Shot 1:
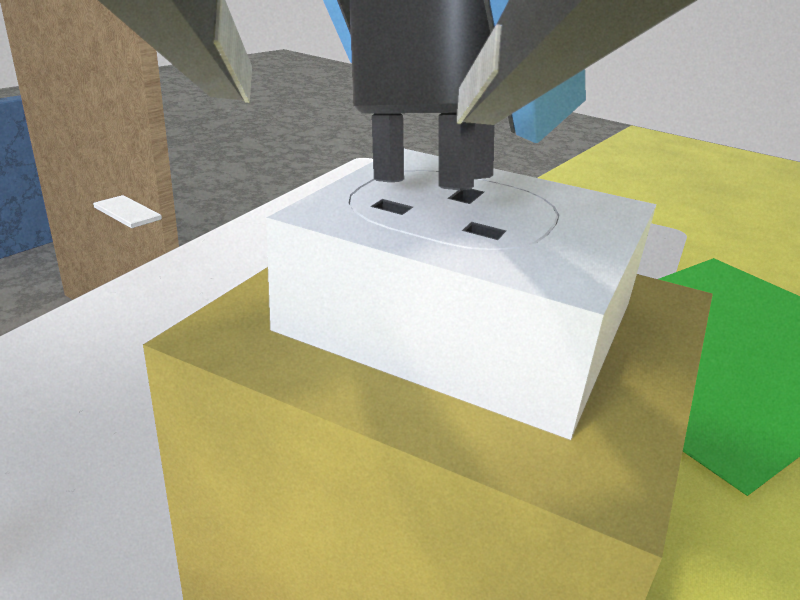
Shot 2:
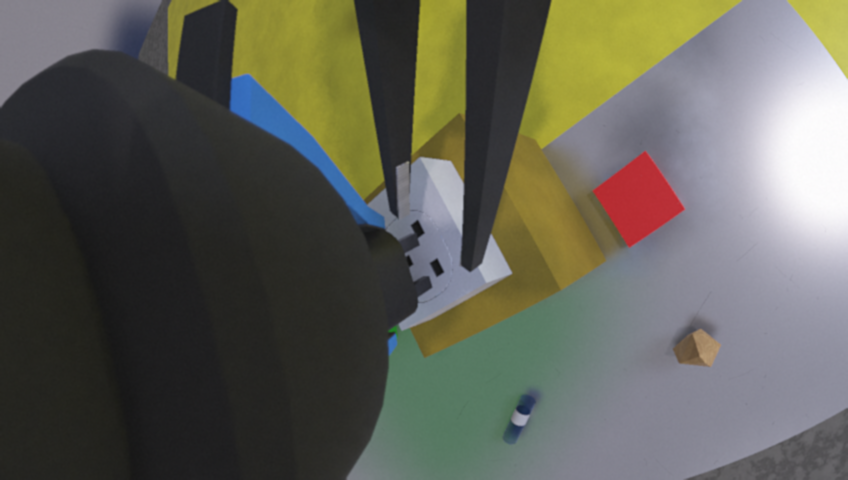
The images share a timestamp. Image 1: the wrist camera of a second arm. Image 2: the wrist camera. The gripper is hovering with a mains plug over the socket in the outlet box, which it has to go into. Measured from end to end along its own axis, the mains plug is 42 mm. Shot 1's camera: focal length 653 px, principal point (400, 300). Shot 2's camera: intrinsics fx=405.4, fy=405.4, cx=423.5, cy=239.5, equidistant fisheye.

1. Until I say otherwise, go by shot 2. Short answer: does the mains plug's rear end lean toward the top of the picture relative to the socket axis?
no

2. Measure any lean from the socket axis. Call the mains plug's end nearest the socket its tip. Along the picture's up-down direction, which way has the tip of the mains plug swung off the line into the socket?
Upward

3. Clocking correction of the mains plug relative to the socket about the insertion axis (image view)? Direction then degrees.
CCW 24 deg

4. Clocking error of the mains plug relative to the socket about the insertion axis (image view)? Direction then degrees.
CW 24 deg

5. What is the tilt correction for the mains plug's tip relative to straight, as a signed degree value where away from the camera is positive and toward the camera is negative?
+6°

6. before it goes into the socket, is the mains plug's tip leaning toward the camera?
yes
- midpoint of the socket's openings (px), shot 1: (453, 204)
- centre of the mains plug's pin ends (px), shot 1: (452, 181)
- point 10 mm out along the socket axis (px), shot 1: (458, 162)
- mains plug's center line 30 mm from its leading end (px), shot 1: (452, 38)
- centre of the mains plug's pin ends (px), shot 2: (408, 261)
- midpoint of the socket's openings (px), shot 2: (414, 257)
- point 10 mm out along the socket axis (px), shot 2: (401, 259)
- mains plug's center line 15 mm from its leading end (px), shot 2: (388, 272)
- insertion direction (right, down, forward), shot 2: [0.60, -0.08, 0.79]
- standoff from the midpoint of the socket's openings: 5 mm
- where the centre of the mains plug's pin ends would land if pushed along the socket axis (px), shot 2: (414, 260)
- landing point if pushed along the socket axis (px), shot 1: (449, 202)

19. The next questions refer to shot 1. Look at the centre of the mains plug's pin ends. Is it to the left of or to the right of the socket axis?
left
